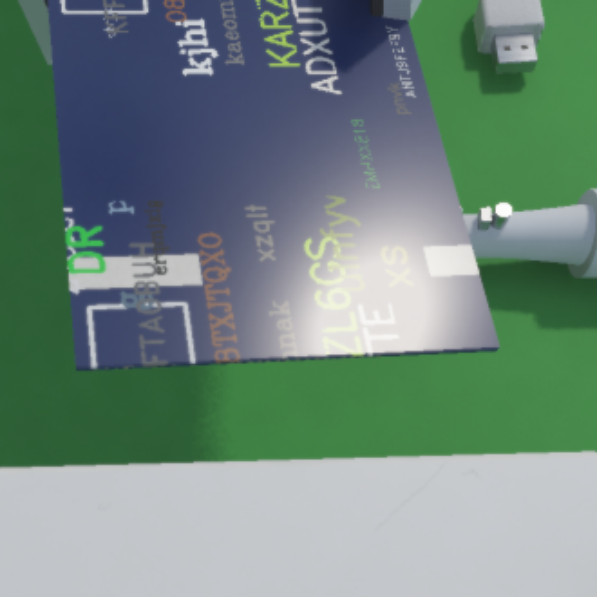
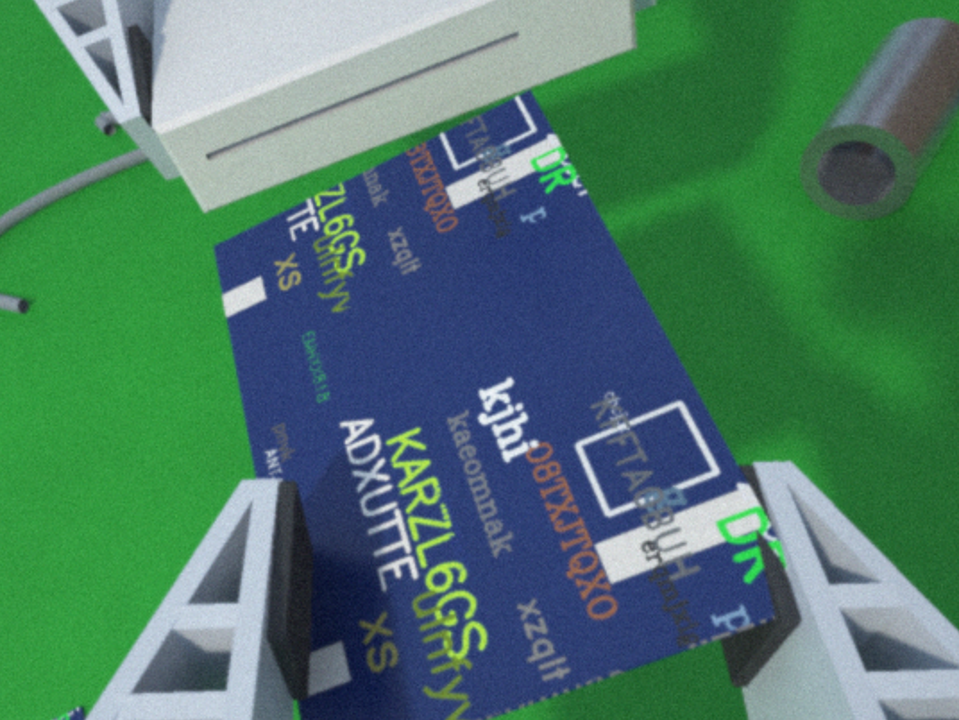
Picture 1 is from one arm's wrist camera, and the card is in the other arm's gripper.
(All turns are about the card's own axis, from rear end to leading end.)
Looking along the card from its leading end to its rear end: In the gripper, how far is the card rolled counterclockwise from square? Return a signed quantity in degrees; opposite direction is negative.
-18

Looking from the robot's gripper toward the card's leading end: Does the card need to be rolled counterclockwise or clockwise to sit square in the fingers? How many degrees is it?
18° clockwise

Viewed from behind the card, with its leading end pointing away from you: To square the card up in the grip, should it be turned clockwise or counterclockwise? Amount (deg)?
18° clockwise

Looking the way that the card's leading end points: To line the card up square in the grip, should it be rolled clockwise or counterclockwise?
Clockwise
